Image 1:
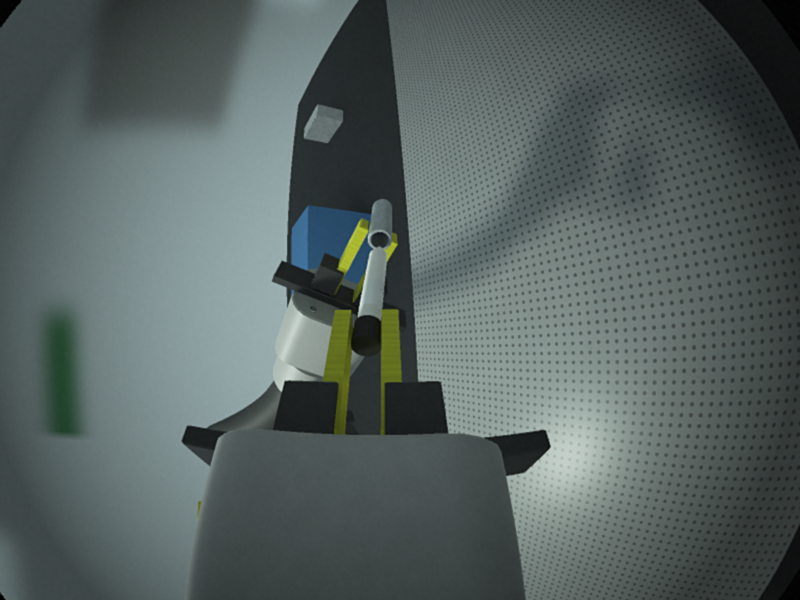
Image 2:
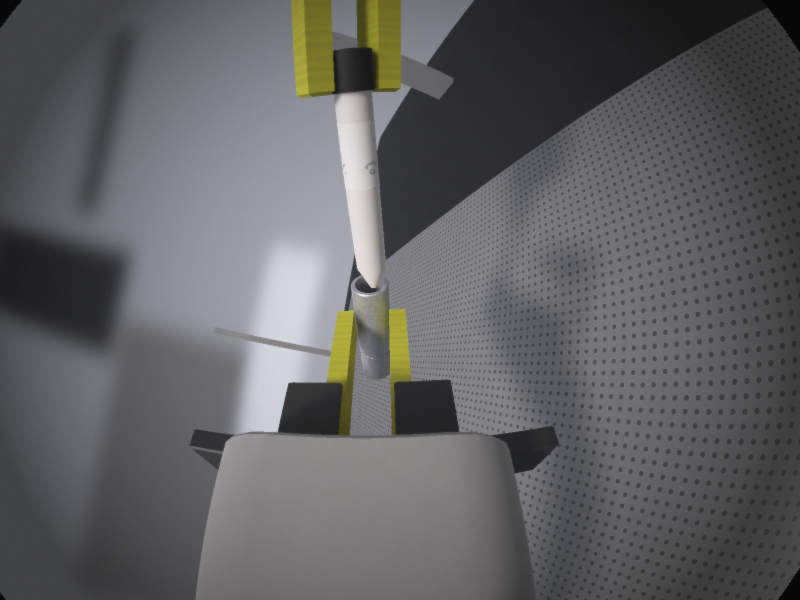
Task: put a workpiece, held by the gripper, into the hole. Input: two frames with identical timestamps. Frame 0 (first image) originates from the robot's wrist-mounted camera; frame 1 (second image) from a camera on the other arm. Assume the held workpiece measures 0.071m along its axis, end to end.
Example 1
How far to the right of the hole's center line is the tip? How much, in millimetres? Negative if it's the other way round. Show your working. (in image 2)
Tip at [373, 285], hole at [369, 283]
Gap along the axis ≈ 1.8 mm
Pushed straight in, it lands at [374, 290]
Its miss has a component of 4.1 px to the right
Scale that way ≈ 2.95 px/mm
Offset = 4.1 / 2.95 = 1.4 mm
Final answer: 1.4
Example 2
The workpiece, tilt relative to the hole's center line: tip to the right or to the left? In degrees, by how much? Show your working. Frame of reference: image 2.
Tip at [373, 285]
50 mm back along its center line: [356, 130]
If it were straight, that would be at [363, 129]
The difference has a component of 7.1 px to the left
At about 4.04 px/mm, that's 7.1 / 4.04 = 1.8 mm
Its rear end leans asin(1.8 / 50) = 2° that way, so its tip points to the right
Final answer: 2 degrees right
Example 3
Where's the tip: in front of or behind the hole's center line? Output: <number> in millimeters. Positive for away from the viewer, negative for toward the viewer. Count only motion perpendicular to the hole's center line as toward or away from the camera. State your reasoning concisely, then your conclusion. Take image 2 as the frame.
Image 2: tip at [373, 285], hole at [369, 283]
Image 1: tip at [379, 248], hole at [379, 240]
Let g be the gap along the axis, d the offset away from image 2's camera, and s the offset to the right in image 2
s ≈ 1.4 mm
In image 2 it looks -0.9 mm out along the axis: 0.8 g + 0.6 d - 0.01 s = -0.9
In image 1 it looks 4.4 mm out along the axis: 0.46 g - 0.84 d + 0.28 s = 4.4
Solving: g = 1.8 mm, d = -3.8 mm
Final answer: -3.8
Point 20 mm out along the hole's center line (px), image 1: [378, 259]
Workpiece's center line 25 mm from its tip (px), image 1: [375, 274]
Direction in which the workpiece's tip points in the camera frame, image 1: [0.04, -0.65, 0.76]
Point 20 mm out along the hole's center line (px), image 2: [365, 231]
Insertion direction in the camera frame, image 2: [0.02, 0.74, 0.67]
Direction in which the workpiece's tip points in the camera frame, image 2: [0.06, 0.73, 0.68]
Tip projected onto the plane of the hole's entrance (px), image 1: [379, 246]
